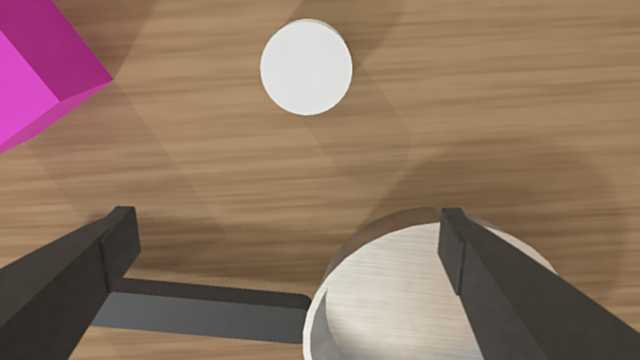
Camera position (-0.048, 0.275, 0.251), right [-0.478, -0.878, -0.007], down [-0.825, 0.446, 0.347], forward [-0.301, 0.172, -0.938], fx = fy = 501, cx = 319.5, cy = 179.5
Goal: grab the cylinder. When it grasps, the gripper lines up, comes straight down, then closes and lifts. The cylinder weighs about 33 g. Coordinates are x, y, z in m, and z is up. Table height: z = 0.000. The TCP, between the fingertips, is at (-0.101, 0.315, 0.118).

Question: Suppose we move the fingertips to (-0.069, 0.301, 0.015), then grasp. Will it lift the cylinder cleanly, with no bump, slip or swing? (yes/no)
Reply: yes

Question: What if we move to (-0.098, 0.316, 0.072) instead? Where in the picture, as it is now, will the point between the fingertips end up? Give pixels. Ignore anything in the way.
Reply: (289, 172)

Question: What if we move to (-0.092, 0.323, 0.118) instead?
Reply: (251, 219)

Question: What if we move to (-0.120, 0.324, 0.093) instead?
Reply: (297, 252)

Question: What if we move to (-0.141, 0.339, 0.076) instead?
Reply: (292, 289)

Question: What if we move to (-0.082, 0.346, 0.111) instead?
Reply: (170, 214)

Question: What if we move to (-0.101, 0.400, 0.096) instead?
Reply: (90, 303)

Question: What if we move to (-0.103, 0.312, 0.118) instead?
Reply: (300, 234)
